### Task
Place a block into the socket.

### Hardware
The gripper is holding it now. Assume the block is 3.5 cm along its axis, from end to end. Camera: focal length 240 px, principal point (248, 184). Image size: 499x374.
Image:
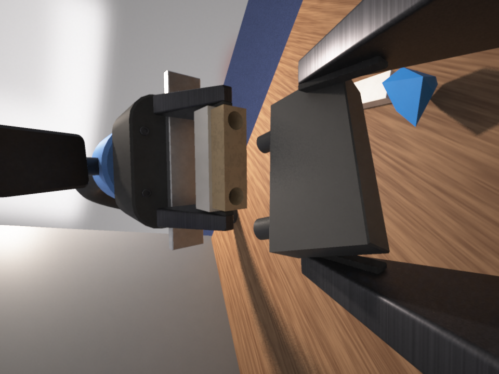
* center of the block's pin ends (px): (260, 184)
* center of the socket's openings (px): (235, 158)
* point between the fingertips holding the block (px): (303, 169)
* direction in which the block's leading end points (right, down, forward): [-0.73, 0.24, 0.64]
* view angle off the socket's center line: 35.5°
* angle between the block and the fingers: 17.8°
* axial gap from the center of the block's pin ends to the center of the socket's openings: 20.5 mm
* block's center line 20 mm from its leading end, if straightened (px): (306, 186)
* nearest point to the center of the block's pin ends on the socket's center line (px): (268, 156)
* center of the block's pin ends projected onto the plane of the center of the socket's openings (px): (228, 182)

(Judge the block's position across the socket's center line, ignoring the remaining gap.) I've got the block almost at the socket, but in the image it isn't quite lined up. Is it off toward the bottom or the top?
bottom

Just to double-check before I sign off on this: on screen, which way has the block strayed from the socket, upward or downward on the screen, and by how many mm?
Downward, 9.9 mm

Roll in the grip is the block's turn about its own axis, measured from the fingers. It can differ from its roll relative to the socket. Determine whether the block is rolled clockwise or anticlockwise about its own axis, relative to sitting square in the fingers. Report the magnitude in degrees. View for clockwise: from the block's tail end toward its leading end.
clockwise, 22.7°

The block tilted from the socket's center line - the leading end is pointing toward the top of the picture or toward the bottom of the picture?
down

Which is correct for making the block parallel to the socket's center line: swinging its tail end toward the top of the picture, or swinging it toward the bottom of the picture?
down

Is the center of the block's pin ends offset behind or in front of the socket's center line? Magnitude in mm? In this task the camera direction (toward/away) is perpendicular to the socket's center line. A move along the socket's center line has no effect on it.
in front, 4.1 mm

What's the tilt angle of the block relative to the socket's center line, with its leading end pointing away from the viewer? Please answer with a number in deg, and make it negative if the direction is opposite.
-11.1

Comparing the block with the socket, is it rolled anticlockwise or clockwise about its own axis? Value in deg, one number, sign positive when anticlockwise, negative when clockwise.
-20.5

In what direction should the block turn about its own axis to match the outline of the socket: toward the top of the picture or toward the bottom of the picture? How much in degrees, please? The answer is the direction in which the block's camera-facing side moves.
down, 20.5°
